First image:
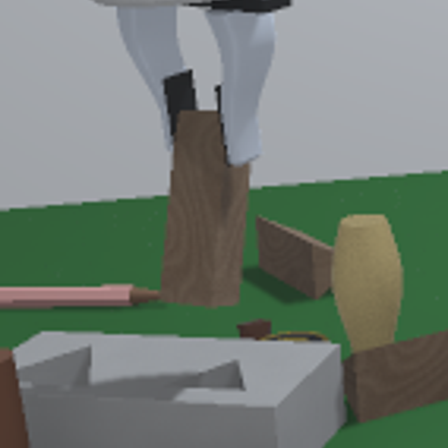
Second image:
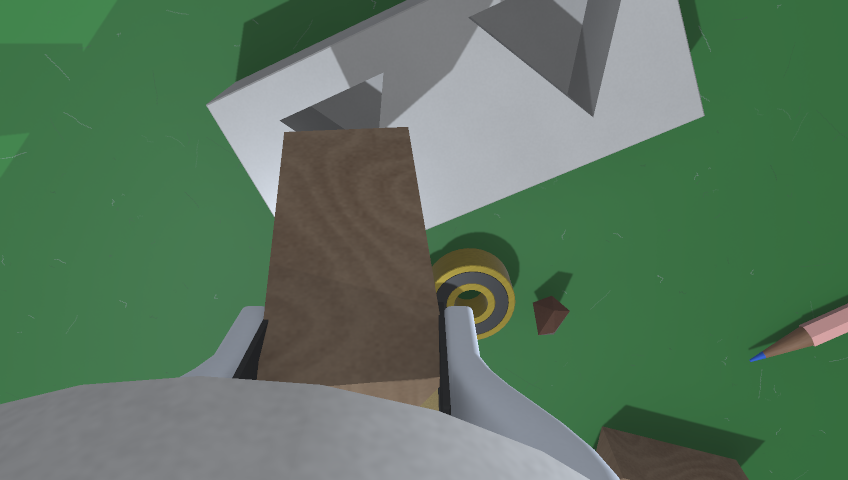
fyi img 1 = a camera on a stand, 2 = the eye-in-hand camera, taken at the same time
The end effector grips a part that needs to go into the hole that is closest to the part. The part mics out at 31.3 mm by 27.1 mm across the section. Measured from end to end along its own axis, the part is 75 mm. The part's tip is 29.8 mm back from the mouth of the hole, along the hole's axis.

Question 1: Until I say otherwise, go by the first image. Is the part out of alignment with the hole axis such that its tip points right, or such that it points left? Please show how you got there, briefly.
Tip at (203, 304)
50 mm back along its center line: (214, 176)
If it were straight, that would be at (191, 180)
The difference has a component of 23.6 px right
At about 2.64 px/mm, that's 23.6 / 2.64 = 8.9 mm
Its rear end leans asin(8.9 / 50) = 10° that way, so its tip points left
Final answer: Left
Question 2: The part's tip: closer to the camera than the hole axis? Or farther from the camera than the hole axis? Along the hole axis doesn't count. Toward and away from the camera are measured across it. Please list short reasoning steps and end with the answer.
The first image: tip at (203, 304), hole at (215, 378)
The second image: tip at (349, 158), hole at (346, 127)
Let g be the gap along the axis, d the offset away from the first image's camera, and s the offset to the right in the first image
s ≈ -1.9 mm
In the first image it looks 29.0 mm out along the axis: 0.94 g + 0.35 d = 29.0
In the second image it looks 3.4 mm across the axis (right is positive): 0.96 d - 0.28 s = 3.4
Solving: g = 29.7 mm, d = 3.0 mm
Final answer: Farther
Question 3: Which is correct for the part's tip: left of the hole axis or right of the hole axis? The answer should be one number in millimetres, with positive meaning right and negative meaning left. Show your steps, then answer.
Tip at (203, 304), hole at (215, 378)
Gap along the axis ≈ 29.8 mm
Pushed straight in, it lands at (210, 376)
Its miss has a component of 5.0 px left
Scale that way ≈ 2.62 px/mm
Offset = 5.0 / 2.62 = 1.9 mm
Final answer: -1.9
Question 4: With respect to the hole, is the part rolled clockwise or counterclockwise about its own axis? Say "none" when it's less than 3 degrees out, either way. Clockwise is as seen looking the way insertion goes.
Clockwise
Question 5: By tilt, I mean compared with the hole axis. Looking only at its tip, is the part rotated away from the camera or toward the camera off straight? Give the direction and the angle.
Toward the camera, 15°
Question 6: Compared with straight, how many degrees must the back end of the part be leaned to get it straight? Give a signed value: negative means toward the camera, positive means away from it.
-15°
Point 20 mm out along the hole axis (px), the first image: (210, 330)
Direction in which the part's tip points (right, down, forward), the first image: [-0.06, 0.99, -0.11]
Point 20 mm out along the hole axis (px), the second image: (339, 146)
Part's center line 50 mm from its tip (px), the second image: (353, 302)
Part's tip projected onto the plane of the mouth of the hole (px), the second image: (357, 128)
